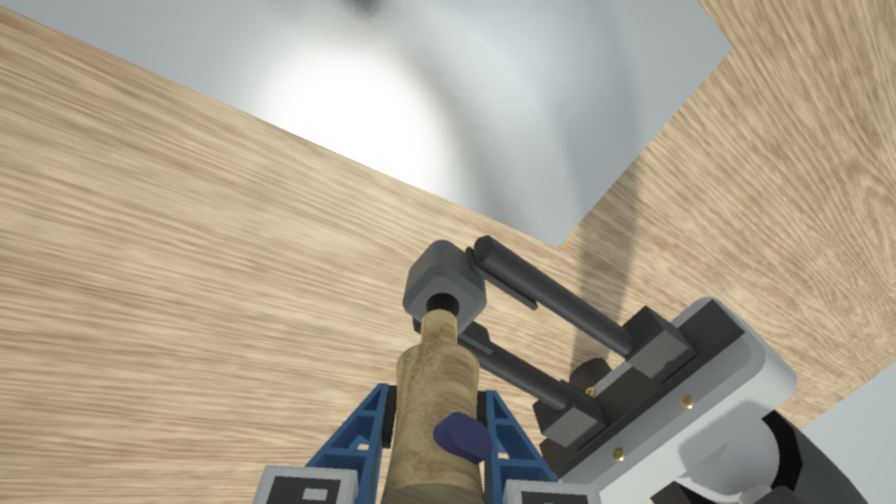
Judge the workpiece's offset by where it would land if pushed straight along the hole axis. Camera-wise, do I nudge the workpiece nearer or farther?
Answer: farther
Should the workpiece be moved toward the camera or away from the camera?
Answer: away from the camera
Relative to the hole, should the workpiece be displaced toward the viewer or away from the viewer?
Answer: Away from the viewer
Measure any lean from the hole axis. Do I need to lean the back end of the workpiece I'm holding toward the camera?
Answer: Yes.
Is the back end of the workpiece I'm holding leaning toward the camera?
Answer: No.
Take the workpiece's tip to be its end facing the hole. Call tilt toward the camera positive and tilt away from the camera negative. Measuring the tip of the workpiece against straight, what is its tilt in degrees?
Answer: +13°
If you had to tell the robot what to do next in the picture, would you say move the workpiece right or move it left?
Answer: I'd say move it right.
